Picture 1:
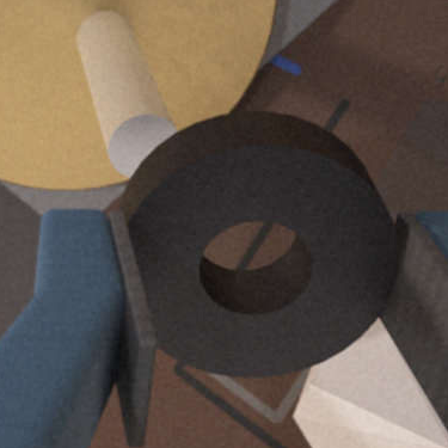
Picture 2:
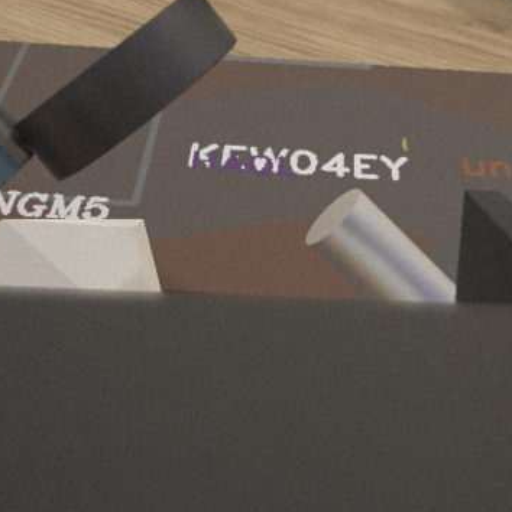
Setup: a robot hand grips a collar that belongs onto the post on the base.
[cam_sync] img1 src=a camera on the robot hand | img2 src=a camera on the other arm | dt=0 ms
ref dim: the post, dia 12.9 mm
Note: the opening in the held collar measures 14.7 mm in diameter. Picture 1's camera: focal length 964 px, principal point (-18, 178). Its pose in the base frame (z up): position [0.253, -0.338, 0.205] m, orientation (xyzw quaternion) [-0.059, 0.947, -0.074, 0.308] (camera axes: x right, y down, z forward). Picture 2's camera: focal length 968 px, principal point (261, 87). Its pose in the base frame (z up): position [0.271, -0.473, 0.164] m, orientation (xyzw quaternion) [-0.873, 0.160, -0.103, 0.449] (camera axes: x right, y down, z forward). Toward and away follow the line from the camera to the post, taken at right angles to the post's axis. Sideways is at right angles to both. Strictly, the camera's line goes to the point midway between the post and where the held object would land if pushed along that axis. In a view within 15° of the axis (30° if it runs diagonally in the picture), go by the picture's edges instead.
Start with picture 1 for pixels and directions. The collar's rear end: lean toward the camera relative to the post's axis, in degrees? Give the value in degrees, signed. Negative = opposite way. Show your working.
If it were straight, the collar would be seen about 34° from end-on
It's seen about 31° from end-on
Its rear end leans 34 - 31 = 3° toward the camera, so its leading end points away from the camera
Final answer: 3
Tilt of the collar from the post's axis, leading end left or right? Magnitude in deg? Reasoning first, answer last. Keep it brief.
Leading end at (244, 227)
10 mm back along its center line: (254, 264)
If it were straight, that would be at (263, 265)
The difference has a component of 8.2 px left
At about 7.62 px/mm, that's 8.2 / 7.62 = 1.1 mm
Its rear end leans asin(1.1 / 10) = 6° that way, so its leading end points right
Final answer: 6° right
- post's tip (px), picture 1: (144, 147)
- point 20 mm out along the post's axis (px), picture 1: (164, 202)
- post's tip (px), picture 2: (332, 216)
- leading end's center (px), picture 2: (148, 109)
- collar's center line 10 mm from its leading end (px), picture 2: (109, 60)
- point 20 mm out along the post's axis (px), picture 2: (250, 135)
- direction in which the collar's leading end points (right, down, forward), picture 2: [0.61, 0.78, 0.13]
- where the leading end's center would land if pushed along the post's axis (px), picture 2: (302, 258)
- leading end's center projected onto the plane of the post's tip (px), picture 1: (194, 124)
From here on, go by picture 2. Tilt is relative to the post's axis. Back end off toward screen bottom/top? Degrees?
Toward screen top, 7°
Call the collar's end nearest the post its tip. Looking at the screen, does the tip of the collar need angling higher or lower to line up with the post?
Higher
